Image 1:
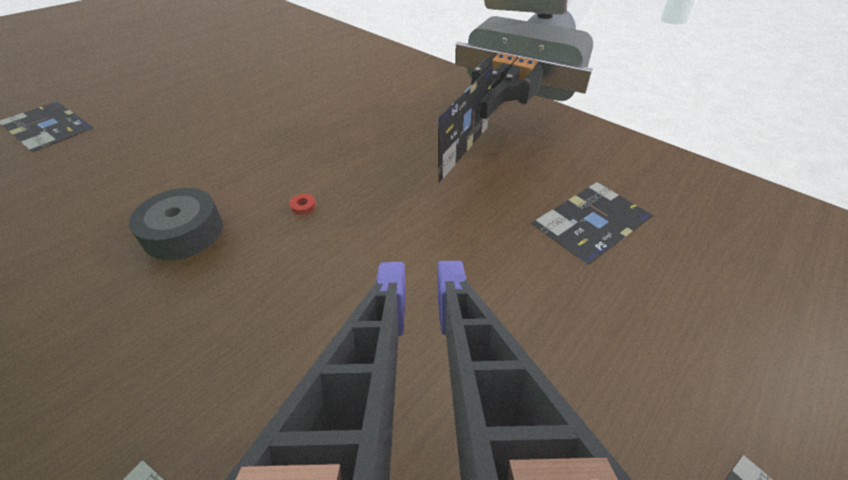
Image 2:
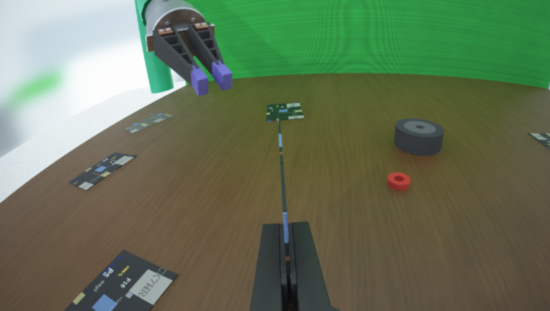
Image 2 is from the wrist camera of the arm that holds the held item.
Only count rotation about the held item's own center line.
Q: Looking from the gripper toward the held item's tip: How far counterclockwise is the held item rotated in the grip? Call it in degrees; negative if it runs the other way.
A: 0

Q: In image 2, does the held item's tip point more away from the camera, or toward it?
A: Away
